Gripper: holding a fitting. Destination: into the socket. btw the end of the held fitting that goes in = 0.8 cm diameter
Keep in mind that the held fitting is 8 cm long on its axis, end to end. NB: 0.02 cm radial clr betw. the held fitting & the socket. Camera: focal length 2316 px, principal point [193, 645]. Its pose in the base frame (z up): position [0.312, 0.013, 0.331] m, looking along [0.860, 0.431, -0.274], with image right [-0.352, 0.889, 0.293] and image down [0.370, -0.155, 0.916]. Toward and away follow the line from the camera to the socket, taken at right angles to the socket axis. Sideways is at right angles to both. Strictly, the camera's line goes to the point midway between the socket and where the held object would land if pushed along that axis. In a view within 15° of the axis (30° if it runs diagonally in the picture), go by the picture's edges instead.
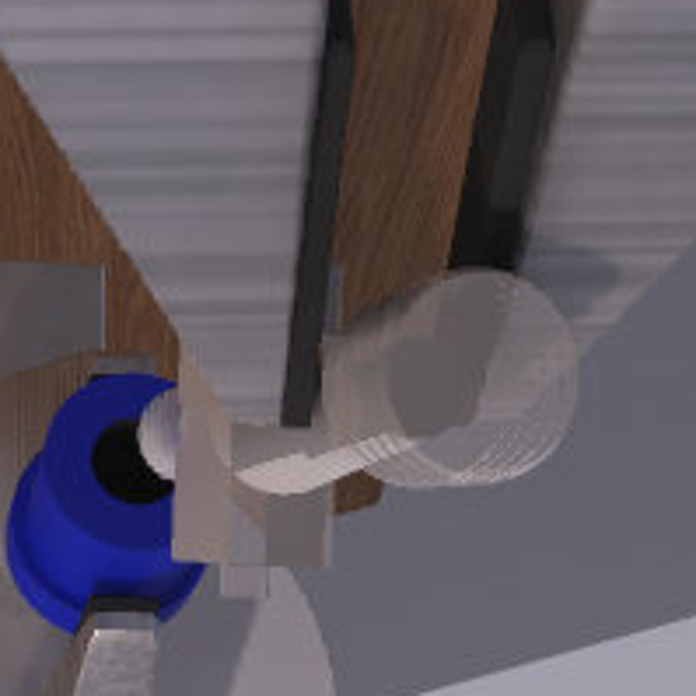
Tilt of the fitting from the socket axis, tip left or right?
left
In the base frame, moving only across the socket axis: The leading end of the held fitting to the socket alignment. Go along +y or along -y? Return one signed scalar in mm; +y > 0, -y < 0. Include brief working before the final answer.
Move right ≈ -2.9 mm, along [-0.14, 0.78, 0.61]
Move farther from the camera ≈ 1.2 mm, along [-0.18, 0.58, -0.79]
y: -2.9 × 0.78 + 1.2 × 0.58 = -1.6 mm
=> -1.6
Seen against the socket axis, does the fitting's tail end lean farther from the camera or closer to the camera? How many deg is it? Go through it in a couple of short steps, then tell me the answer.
Tip at [184, 435]
50 mm back along its center line: [335, 404]
If it were straight, that would be at [305, 156]
The difference has a component of 197.4 px closer to the camera
At about 14.15 px/mm, that's 197.4 / 14.15 = 14.0 mm
Its tail end leans asin(14.0 / 50) = 16° that way, so its tip points farther from the camera
=> 16 degrees closer
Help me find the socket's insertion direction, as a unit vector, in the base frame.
[0.97, 0.23, -0.06]
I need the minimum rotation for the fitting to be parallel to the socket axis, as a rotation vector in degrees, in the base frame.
[4, -18, -3]
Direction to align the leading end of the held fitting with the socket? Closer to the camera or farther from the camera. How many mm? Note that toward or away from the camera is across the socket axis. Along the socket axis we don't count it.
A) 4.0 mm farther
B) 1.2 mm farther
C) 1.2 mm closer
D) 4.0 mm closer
B
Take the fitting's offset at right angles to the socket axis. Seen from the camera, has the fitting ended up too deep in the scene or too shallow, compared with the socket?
Too shallow
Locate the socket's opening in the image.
[137, 460]
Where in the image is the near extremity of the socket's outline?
[120, 501]
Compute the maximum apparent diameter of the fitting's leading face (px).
90
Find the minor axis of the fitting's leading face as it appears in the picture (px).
88
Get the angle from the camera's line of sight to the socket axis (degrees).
22
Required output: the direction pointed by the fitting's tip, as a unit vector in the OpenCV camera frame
[-0.20, -0.05, 0.98]
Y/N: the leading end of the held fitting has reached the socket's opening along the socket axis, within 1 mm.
no
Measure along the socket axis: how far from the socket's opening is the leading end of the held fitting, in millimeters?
12.7 mm
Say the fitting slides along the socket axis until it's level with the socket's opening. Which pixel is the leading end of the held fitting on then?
[162, 485]
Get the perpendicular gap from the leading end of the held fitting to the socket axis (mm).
3.2
